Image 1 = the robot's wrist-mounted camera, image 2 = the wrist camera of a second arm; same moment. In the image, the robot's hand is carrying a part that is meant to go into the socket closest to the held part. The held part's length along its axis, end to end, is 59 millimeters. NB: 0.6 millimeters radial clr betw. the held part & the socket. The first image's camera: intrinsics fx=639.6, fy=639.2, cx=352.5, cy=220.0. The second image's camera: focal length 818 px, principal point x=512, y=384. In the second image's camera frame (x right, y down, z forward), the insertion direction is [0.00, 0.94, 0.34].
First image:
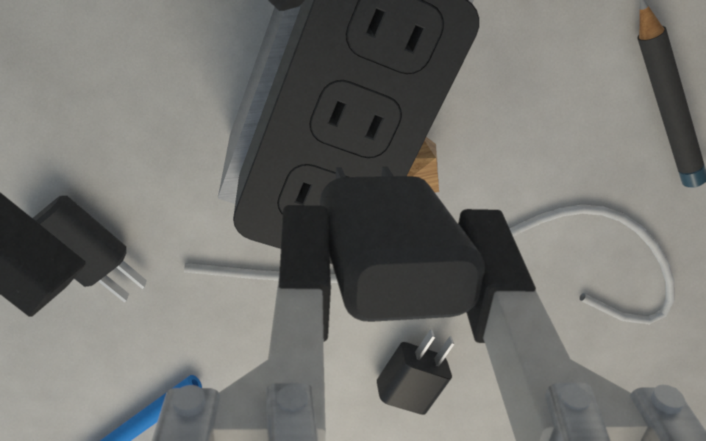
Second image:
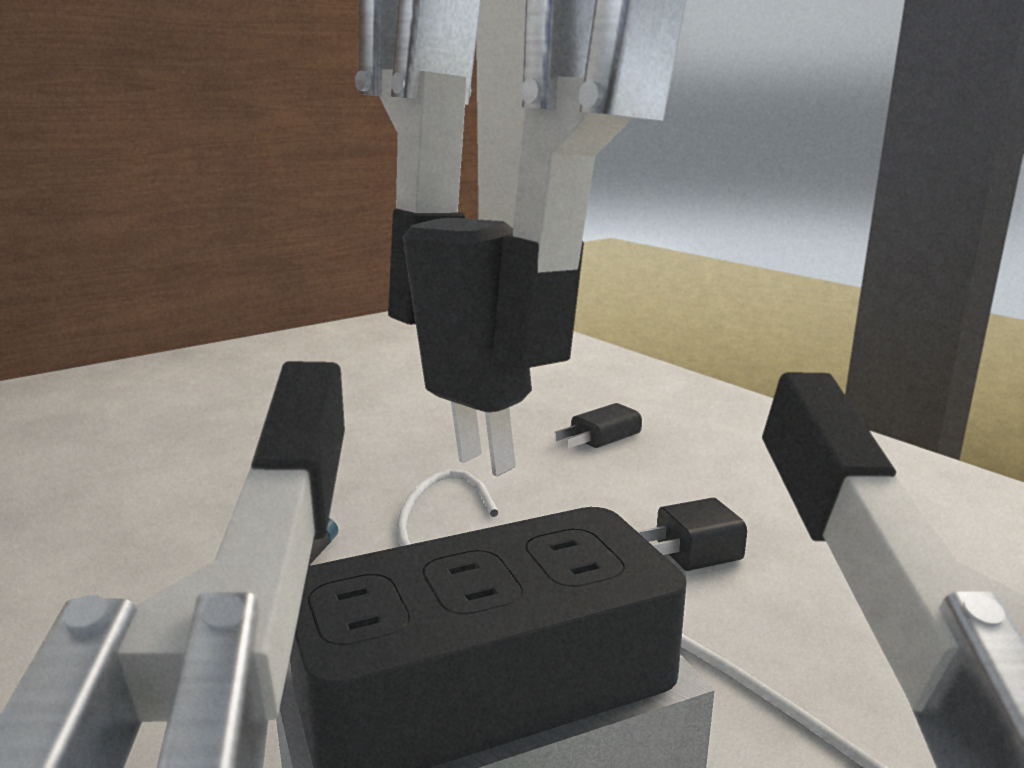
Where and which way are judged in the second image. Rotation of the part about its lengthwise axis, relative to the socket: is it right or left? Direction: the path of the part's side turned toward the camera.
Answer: right

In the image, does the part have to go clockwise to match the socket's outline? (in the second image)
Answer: Yes.

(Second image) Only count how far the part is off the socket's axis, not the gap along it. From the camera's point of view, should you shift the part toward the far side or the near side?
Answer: The near side

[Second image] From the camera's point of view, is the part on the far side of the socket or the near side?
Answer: The far side

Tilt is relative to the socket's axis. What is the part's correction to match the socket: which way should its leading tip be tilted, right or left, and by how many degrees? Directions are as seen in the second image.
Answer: Left, 6 degrees

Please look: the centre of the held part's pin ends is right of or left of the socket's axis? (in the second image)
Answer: right

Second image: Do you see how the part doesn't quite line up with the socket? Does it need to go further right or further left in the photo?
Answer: It needs to go further left.

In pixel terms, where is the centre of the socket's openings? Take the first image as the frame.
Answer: x=355, y=120

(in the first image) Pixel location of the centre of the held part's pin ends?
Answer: x=361, y=177

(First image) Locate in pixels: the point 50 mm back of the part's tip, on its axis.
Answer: x=405, y=266

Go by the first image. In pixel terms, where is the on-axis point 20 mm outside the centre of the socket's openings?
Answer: x=362, y=145

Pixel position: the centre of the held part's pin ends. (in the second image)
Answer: x=487, y=465

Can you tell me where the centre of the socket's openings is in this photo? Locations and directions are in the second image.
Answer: x=471, y=580

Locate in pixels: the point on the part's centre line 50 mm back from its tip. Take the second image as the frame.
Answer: x=462, y=266

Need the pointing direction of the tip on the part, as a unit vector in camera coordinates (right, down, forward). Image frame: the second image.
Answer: [0.10, 0.93, 0.34]

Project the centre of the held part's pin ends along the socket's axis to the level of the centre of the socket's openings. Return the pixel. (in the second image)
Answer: x=488, y=576

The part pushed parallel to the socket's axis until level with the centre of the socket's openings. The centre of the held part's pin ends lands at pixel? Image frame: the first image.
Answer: x=350, y=133

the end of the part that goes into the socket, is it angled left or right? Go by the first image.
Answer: left
